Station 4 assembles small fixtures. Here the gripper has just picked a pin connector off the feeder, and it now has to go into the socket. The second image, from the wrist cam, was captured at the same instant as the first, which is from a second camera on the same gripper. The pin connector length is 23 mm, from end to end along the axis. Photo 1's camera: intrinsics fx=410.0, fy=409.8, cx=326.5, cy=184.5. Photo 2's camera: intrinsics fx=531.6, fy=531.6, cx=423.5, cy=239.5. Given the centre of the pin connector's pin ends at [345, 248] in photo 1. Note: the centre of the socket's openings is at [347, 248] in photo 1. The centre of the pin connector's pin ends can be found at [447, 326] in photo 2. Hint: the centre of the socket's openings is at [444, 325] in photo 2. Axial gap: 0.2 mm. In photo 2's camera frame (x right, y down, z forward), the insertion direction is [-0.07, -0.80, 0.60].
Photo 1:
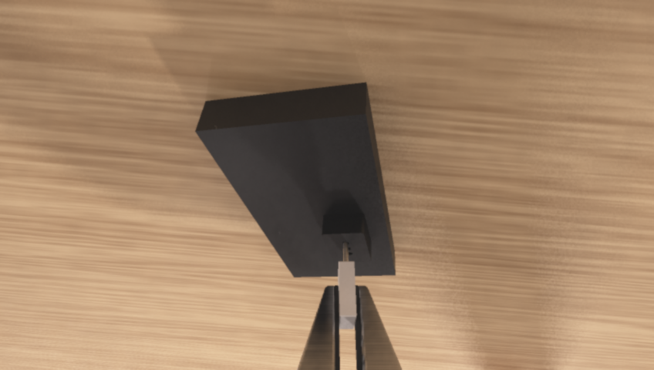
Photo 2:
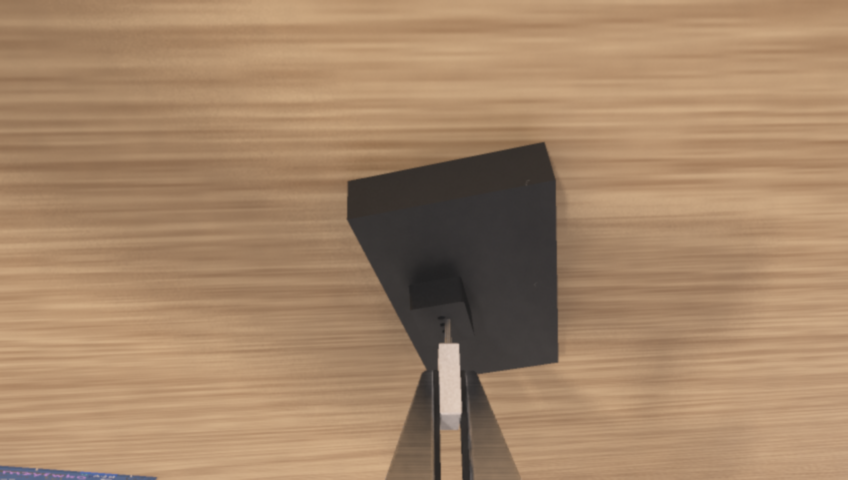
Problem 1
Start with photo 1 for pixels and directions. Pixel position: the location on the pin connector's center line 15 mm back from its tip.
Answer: [346, 295]

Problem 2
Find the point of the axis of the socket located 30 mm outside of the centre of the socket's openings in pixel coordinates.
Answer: [343, 349]

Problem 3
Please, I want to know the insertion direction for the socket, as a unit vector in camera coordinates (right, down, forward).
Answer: [0.07, -0.81, 0.58]

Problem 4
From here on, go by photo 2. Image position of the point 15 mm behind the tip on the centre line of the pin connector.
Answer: [448, 386]

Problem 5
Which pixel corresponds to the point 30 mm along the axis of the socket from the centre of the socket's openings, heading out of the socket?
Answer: [457, 453]

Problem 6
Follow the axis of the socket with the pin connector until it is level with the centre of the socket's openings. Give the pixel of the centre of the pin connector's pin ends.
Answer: [447, 326]

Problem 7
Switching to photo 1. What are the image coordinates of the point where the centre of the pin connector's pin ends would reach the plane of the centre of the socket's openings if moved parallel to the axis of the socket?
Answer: [345, 247]

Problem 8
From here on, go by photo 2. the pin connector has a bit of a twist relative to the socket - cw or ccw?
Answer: cw

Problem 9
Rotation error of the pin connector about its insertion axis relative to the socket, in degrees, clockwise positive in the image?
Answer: +12

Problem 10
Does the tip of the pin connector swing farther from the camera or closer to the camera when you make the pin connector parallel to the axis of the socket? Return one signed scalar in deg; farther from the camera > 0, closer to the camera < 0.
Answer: 0

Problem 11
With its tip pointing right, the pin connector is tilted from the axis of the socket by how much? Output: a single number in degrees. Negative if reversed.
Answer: 4

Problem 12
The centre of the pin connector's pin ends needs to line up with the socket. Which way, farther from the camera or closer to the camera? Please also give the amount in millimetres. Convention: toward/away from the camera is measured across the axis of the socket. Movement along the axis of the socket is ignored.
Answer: 0.6 mm closer

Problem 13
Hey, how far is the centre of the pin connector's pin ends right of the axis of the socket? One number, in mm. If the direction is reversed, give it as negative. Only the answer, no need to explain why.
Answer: 0.7

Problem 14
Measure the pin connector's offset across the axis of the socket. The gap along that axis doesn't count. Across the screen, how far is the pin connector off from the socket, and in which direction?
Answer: 0.7 mm to the right

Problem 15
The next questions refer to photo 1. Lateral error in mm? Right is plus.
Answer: -0.7 mm

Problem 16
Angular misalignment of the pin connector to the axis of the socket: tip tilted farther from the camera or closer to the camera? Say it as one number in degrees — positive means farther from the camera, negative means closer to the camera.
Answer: 1

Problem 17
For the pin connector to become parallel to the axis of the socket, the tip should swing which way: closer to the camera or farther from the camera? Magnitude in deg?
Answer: 1° closer
